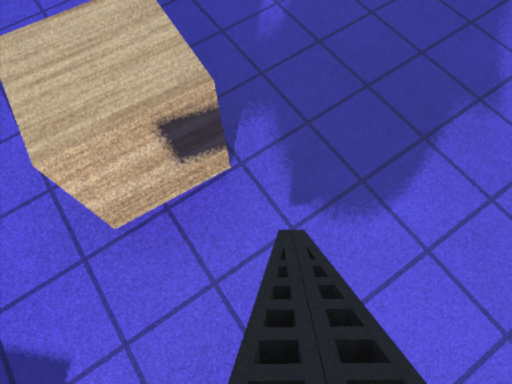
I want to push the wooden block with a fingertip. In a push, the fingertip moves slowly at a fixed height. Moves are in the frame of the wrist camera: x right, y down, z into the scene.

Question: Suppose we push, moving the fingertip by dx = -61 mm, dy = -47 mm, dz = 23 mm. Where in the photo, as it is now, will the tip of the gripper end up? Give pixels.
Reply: (141, 130)

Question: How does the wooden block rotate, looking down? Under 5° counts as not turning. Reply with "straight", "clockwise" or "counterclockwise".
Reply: straight
